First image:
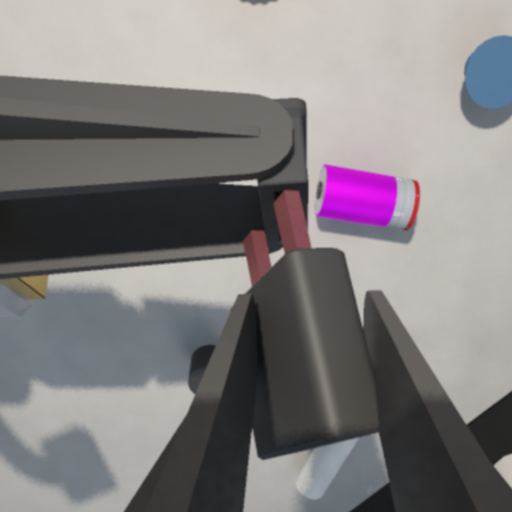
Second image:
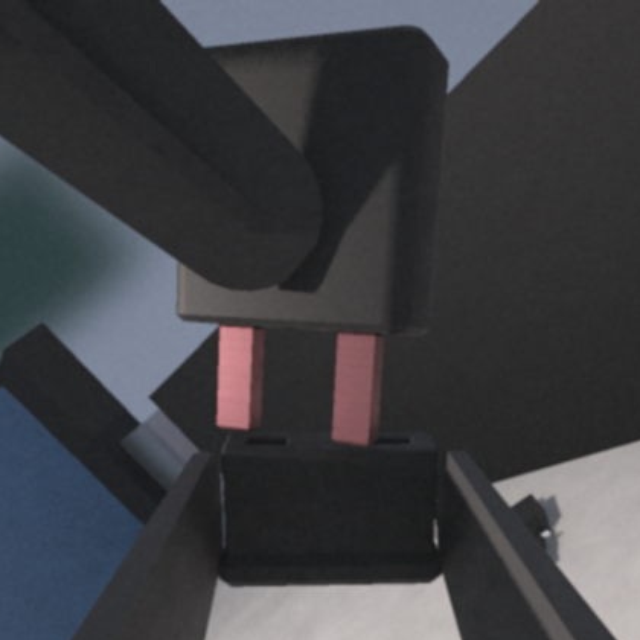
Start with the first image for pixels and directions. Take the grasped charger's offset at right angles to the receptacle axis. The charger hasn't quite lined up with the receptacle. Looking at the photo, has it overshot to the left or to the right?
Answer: It has overshot to the left.

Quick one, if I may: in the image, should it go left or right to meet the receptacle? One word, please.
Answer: right

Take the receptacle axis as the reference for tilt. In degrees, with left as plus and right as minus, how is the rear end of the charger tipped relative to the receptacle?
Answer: -7°

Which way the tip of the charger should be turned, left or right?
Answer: It should be turned to the right.

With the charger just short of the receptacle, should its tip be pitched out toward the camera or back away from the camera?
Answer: Back away from the camera

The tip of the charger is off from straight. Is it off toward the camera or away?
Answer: toward

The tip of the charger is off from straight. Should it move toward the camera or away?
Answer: away

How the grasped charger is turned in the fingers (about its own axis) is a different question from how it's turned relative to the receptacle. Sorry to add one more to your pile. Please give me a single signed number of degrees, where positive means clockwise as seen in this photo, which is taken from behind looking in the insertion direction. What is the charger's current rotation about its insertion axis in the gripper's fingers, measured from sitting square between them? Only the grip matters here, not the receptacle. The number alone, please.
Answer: 27

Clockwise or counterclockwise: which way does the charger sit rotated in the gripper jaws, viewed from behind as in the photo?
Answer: Clockwise

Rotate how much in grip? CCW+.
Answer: +27°

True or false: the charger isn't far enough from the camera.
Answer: True

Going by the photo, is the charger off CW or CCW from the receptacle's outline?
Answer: It's off 26° CW.

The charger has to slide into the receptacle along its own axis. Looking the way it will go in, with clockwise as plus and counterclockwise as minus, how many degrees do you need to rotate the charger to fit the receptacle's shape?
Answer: -26°

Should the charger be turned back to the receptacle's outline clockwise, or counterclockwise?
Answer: counterclockwise
